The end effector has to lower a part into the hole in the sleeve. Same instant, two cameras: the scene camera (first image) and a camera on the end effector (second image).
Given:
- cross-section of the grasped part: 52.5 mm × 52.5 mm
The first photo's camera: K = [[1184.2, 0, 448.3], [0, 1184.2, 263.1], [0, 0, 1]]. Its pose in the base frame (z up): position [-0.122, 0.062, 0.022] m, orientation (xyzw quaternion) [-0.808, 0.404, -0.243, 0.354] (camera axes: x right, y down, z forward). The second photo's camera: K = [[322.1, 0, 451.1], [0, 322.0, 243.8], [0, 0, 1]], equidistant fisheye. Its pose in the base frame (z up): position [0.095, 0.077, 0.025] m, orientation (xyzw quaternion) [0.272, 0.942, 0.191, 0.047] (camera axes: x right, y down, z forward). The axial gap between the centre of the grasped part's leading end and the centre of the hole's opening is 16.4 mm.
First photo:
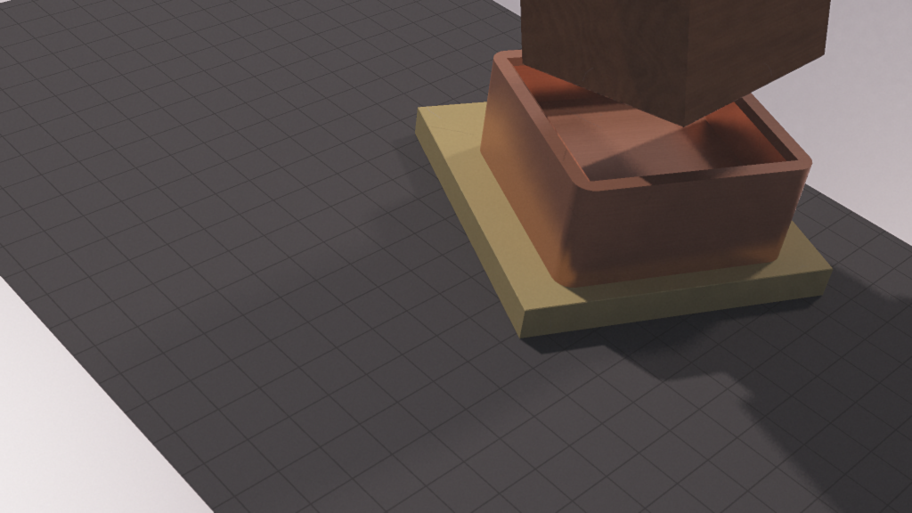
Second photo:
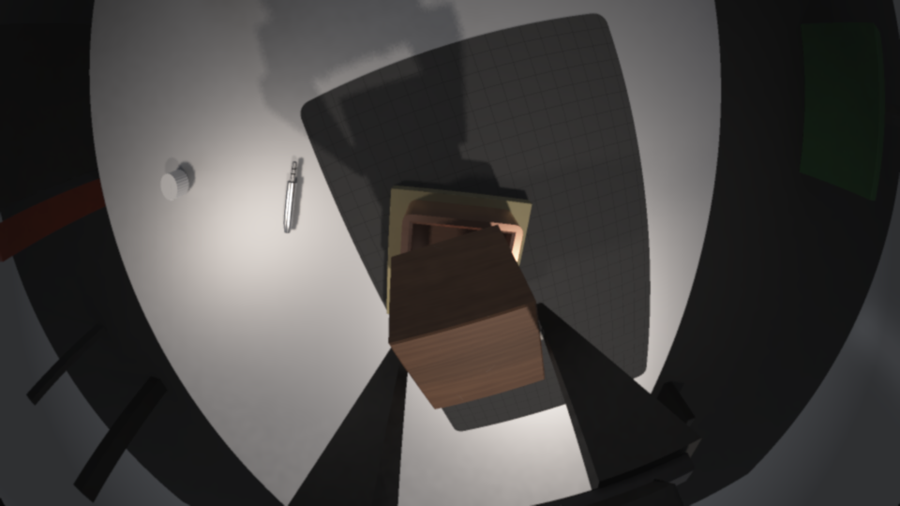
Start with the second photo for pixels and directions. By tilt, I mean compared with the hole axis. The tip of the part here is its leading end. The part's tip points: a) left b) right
a

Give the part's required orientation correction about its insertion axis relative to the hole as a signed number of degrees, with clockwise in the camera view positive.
22.6°

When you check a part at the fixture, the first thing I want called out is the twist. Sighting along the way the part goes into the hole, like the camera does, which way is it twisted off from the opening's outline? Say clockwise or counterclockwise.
counterclockwise

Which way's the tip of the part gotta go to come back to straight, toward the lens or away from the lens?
Away

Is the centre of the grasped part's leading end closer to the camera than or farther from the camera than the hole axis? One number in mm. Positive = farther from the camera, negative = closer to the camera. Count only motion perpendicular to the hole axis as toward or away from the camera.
-5.0

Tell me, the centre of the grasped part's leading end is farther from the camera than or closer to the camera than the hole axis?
Closer
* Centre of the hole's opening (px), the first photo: [646, 107]
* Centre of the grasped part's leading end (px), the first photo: [671, 61]
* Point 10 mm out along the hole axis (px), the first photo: [655, 73]
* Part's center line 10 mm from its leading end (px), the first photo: [672, 23]
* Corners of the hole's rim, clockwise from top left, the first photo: [514, 60], [692, 48], [789, 157], [592, 177]
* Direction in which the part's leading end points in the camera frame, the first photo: [0.07, 0.84, 0.55]
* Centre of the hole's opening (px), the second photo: [457, 274]
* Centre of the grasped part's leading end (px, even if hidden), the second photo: [458, 280]
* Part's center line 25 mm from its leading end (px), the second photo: [465, 314]
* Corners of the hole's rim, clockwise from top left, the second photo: [412, 224], [512, 234], [495, 316], [406, 309]
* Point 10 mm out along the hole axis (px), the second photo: [457, 283]
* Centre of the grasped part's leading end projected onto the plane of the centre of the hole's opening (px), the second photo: [457, 266]
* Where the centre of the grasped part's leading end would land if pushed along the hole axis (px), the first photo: [657, 117]
